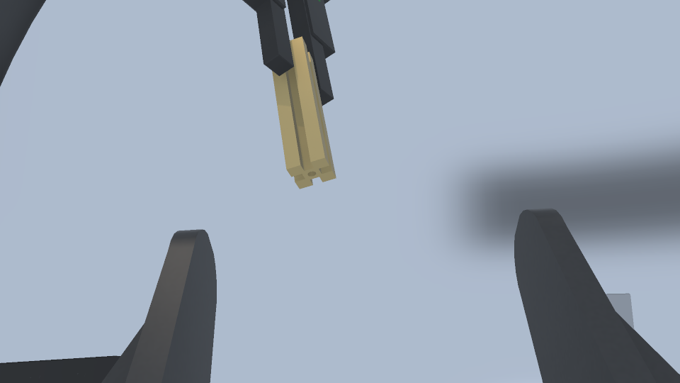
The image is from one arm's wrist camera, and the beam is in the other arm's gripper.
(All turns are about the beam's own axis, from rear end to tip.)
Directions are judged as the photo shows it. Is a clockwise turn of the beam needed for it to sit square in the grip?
no
